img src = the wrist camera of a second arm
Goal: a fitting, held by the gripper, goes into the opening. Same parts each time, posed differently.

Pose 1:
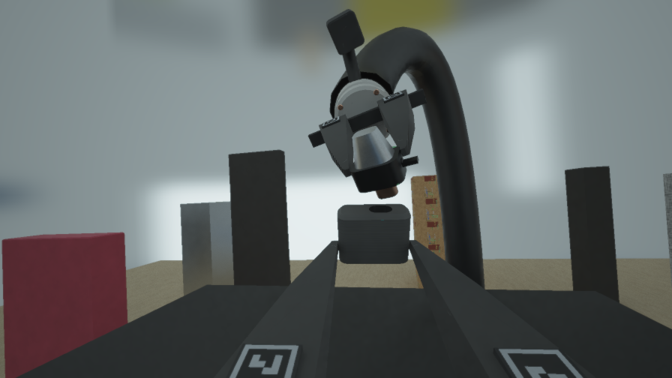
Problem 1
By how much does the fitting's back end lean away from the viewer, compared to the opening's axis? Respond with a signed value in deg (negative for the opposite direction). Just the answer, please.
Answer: -5
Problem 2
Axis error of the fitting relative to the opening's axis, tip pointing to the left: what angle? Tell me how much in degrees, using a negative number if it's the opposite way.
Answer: -19
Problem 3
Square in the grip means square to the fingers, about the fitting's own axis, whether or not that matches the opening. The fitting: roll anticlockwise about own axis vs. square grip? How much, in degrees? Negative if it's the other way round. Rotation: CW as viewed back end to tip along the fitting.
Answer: -16
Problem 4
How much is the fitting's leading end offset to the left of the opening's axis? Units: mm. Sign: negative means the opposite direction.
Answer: -4.2
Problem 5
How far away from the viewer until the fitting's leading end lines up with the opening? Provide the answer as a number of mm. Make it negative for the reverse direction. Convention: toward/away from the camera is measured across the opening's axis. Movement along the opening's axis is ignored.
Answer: -3.2
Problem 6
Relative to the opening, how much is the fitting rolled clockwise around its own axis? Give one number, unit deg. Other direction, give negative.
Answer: +16
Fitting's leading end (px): [388, 194]
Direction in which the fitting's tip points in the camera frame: [0.38, 0.84, 0.38]

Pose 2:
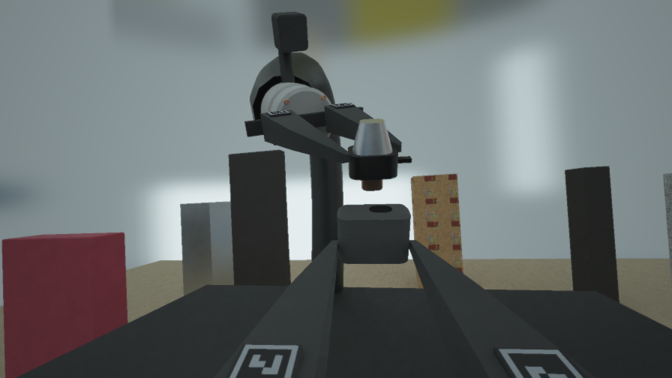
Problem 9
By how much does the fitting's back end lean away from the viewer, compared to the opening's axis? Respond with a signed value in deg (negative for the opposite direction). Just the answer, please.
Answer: -2
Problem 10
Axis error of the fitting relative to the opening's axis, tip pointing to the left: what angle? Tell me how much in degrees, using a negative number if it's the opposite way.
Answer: 0
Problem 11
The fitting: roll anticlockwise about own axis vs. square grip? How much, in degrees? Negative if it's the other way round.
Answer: -25
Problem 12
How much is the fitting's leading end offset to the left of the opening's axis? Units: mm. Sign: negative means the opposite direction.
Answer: +5.0
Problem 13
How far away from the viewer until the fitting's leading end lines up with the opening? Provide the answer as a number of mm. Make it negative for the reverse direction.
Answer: -7.3
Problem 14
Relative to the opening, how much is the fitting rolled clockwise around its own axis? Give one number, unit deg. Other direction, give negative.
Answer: -2
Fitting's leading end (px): [372, 188]
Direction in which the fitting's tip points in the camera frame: [0.05, 0.91, 0.41]

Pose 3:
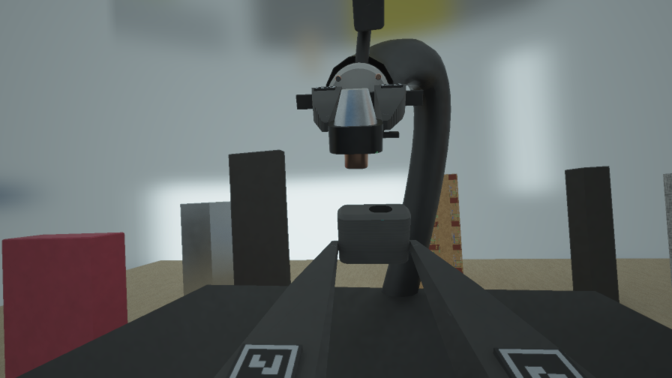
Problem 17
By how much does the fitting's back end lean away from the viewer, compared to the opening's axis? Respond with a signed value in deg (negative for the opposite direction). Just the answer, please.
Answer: 0
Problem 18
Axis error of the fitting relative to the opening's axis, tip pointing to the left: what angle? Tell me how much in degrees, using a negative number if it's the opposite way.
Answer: 0
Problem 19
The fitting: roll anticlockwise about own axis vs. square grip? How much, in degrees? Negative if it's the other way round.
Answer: 0
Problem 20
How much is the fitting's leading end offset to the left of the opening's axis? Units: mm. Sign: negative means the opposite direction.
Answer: +13.4
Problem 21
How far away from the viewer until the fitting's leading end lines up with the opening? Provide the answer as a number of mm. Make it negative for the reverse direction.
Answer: +3.4
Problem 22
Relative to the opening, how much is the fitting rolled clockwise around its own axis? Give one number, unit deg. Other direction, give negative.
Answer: +2
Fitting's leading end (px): [356, 166]
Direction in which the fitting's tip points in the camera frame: [0.04, 0.93, 0.38]

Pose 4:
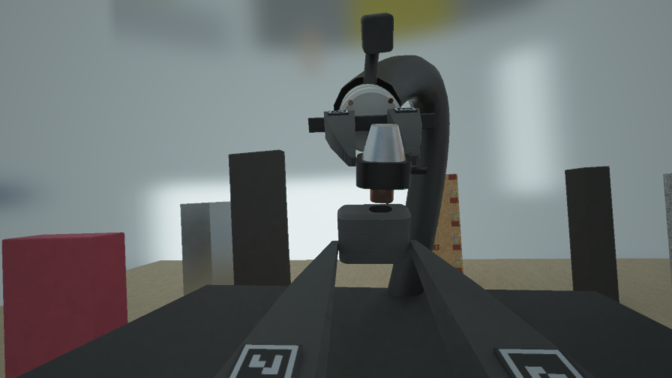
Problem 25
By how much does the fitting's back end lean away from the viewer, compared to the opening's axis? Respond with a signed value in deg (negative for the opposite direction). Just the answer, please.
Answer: +3
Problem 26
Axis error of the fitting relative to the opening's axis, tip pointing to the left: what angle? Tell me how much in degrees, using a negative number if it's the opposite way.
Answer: +1
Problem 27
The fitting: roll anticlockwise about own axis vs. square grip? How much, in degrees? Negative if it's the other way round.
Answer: -4
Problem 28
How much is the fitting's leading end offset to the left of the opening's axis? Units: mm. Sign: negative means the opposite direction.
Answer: -0.5
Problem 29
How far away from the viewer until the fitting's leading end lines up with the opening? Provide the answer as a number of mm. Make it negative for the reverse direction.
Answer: +10.3
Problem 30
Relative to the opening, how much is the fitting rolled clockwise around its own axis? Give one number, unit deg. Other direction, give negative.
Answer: +4
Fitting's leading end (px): [381, 200]
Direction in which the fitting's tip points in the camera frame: [0.01, 0.94, 0.33]

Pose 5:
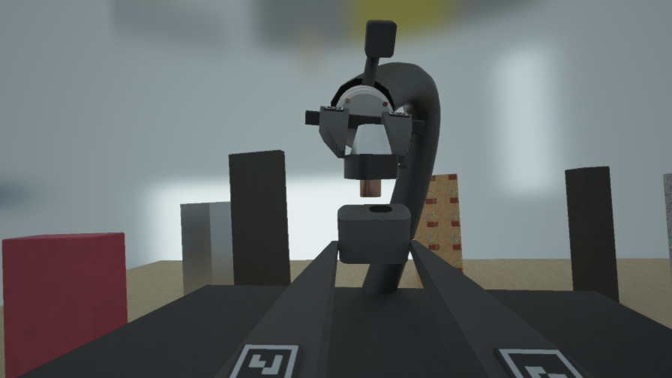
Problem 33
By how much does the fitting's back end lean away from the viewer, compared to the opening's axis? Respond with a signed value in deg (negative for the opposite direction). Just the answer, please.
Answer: +18
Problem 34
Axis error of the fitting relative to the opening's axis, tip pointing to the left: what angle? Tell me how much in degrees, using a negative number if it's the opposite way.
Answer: 0
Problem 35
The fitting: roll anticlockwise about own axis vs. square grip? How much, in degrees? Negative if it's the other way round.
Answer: +21
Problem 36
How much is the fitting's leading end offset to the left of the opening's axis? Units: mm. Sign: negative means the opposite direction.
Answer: +5.8
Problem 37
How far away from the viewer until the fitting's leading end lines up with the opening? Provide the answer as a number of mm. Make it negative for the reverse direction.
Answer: +1.9
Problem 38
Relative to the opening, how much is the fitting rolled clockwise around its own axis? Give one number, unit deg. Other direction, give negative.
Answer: -23
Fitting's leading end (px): [370, 196]
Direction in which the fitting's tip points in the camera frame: [0.00, 1.00, 0.08]

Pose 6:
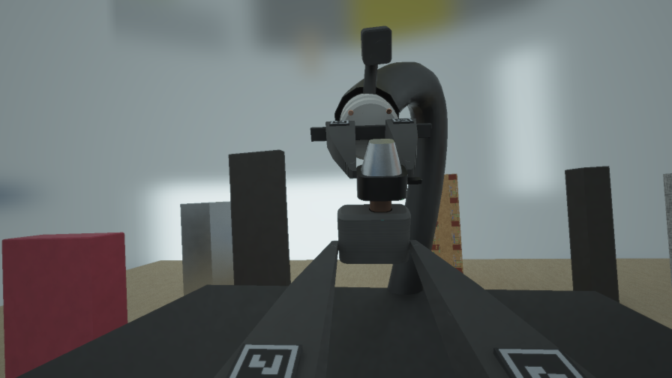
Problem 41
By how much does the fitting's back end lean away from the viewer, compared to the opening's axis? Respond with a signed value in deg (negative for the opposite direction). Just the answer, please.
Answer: 0
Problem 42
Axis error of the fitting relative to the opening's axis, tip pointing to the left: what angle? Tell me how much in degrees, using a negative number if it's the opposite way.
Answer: 0
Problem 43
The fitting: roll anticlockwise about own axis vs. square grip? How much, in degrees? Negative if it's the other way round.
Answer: 0
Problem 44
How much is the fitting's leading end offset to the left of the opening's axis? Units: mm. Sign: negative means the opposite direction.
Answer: 0.0
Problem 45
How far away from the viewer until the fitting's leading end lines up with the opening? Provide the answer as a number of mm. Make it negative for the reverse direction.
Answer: 0.0
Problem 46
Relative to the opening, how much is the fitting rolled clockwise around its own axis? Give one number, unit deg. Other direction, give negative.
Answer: 0
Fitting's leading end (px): [380, 208]
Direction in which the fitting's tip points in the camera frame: [0.04, 0.93, 0.38]

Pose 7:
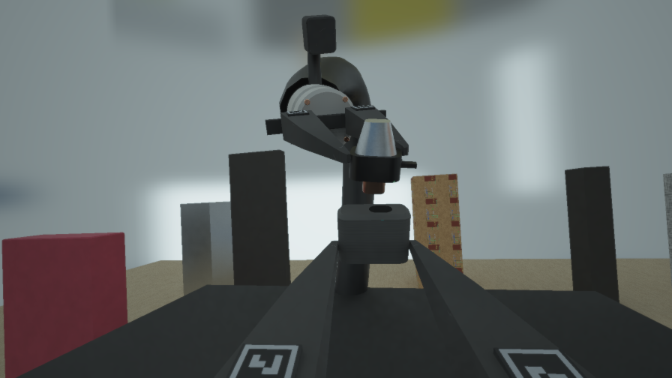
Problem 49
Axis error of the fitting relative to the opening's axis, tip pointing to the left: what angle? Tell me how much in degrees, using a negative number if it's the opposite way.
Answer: +3
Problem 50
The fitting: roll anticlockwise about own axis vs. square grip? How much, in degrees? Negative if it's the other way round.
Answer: -24
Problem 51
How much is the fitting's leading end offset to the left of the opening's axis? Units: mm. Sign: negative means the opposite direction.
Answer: +4.1
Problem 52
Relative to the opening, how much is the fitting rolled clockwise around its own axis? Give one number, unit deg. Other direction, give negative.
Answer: +6
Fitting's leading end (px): [373, 191]
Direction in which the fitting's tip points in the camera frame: [0.00, 0.92, 0.38]

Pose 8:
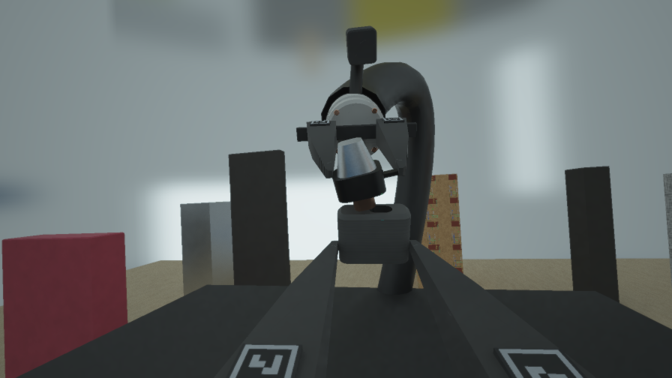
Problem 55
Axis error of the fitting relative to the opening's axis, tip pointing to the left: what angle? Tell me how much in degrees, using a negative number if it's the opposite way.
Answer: -12
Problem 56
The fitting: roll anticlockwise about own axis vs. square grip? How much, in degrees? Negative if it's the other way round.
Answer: 0
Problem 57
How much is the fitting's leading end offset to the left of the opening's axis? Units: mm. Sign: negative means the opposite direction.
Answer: +8.7
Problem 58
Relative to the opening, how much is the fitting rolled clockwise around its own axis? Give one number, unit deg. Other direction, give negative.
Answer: -2
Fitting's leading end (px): [365, 207]
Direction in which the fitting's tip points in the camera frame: [0.25, 0.90, 0.35]
